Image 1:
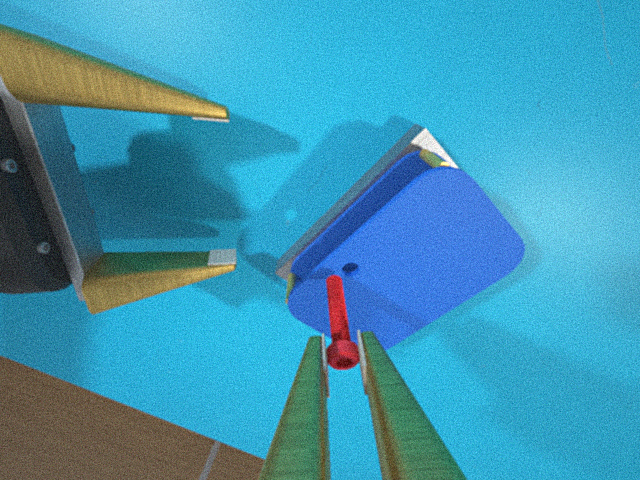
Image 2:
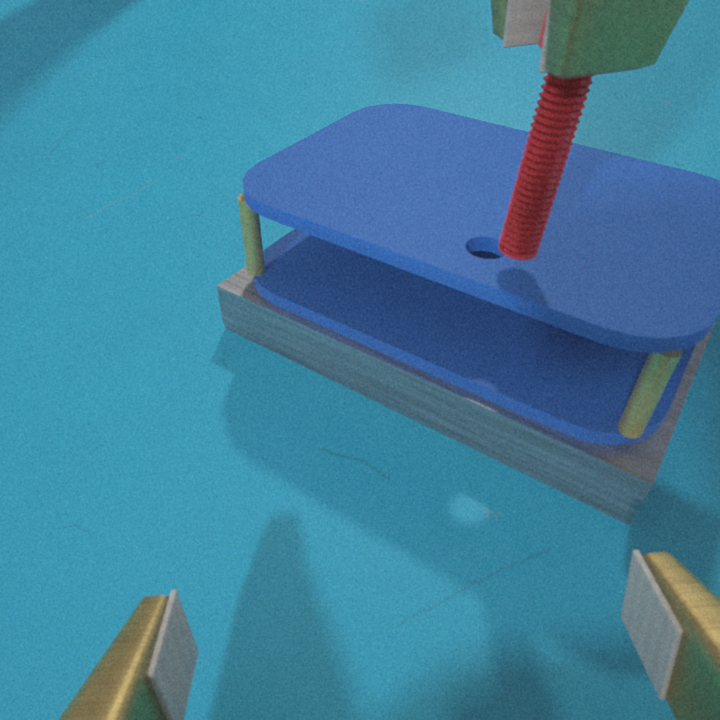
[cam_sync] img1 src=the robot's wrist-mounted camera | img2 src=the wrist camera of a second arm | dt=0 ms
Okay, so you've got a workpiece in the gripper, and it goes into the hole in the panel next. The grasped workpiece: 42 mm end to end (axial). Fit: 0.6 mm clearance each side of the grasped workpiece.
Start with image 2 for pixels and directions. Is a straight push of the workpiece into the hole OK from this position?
No. Tilt the workpiece's rear end 4° left and 3° toward the camera, pivoting on its tip. Move the workpiece 6 mm left and 7 mm away from the camera. Then guide it straight in.
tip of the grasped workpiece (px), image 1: x=333, y=280
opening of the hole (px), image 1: x=350, y=269
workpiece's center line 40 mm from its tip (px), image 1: x=343, y=356
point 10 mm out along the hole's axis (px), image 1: x=353, y=283
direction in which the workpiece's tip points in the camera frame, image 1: [-0.05, -0.60, 0.80]
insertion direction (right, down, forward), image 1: [-0.03, -0.54, 0.84]
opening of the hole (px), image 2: x=486, y=247
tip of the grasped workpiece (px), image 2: x=517, y=250
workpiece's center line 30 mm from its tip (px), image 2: x=563, y=94
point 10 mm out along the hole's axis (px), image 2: x=494, y=205
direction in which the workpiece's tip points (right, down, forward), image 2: [-0.09, 0.76, 0.65]
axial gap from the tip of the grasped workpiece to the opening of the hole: 4 mm
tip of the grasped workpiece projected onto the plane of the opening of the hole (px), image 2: x=513, y=269
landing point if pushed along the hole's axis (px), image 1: x=333, y=274
